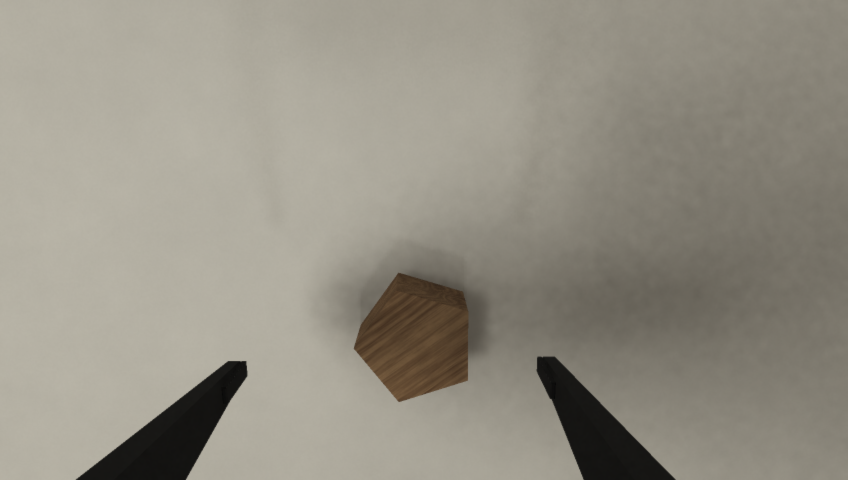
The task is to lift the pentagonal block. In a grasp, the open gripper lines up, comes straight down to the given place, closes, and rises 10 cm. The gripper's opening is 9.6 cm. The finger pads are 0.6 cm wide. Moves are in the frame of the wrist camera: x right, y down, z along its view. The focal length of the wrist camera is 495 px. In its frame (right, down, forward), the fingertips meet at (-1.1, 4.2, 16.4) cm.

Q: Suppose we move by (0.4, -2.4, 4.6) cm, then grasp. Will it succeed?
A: No

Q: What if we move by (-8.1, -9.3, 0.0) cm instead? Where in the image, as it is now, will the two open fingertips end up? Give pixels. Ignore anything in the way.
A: (3, 88) and (293, 85)

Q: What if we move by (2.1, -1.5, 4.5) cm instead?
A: (335, 305) and (562, 302)
